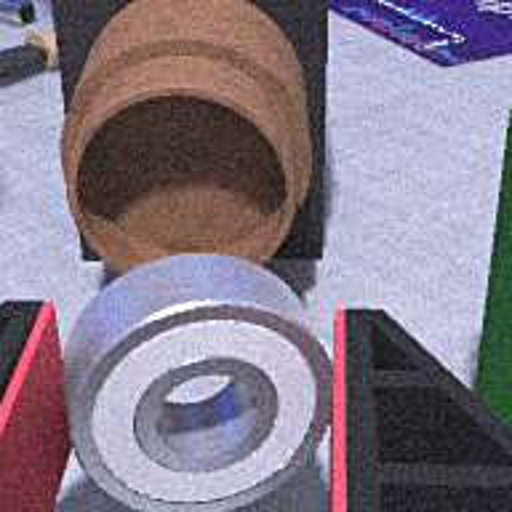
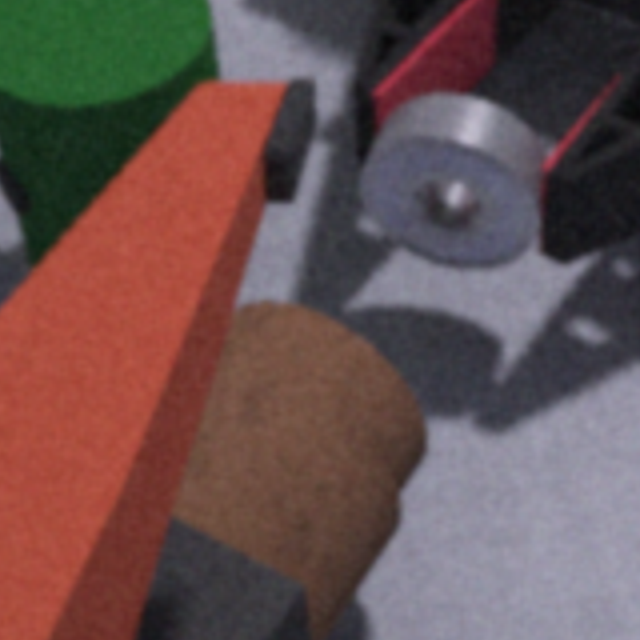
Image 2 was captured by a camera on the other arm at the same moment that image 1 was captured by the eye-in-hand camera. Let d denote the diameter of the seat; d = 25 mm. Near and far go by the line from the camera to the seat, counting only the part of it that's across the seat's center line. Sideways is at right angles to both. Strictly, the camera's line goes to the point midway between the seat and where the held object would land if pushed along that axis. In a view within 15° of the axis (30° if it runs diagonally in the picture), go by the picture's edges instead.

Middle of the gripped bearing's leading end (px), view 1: [190, 364]
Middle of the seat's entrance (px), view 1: [182, 195]
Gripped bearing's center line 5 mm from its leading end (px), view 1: [200, 395]
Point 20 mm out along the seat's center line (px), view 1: [170, 282]
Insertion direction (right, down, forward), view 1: [-0.03, -0.57, 0.82]
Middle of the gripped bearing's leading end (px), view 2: [448, 205]
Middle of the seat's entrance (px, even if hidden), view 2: [326, 388]
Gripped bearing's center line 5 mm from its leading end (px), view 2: [459, 179]
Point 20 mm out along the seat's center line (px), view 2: [415, 272]
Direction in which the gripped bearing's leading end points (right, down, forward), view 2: [-0.26, 0.65, -0.71]
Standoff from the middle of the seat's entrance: 33 mm
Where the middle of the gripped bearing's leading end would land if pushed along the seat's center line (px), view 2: [307, 386]
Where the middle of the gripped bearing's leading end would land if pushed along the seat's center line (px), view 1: [205, 206]
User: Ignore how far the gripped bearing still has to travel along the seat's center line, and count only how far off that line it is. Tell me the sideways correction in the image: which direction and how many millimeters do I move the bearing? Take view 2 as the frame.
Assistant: Right, 2 mm
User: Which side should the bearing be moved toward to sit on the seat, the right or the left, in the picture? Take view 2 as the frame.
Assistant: right
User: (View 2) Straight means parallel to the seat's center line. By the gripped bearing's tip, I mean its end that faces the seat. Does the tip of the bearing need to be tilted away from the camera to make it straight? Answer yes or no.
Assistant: yes
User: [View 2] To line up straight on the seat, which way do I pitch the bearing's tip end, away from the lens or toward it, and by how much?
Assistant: Away from the lens, 6.1°
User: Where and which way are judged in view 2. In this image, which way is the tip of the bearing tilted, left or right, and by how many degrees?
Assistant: Right, 12.2 degrees
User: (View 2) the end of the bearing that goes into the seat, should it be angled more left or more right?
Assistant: left
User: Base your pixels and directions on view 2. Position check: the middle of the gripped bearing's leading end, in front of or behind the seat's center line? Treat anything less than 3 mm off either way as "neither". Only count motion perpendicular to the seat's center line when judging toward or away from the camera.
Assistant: neither
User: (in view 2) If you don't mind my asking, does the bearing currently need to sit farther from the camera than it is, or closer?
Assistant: closer
